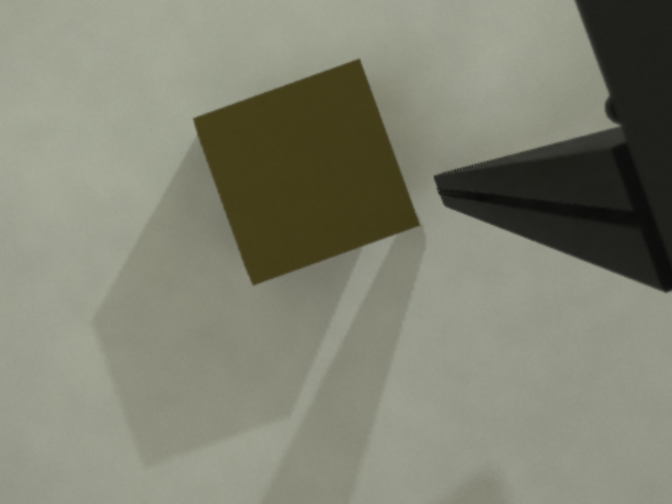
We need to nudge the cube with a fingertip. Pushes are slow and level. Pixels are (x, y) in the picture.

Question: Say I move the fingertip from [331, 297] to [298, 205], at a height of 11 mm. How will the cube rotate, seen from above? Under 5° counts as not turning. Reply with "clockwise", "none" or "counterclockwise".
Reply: none
